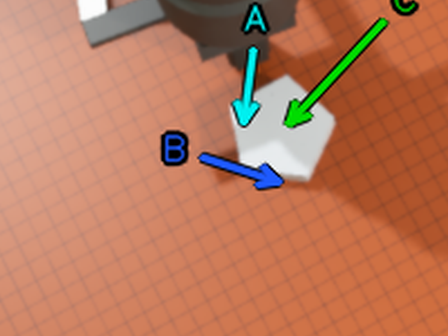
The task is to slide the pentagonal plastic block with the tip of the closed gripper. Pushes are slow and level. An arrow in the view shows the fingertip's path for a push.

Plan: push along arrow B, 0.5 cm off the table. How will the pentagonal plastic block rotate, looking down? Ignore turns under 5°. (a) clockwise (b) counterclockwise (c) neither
b
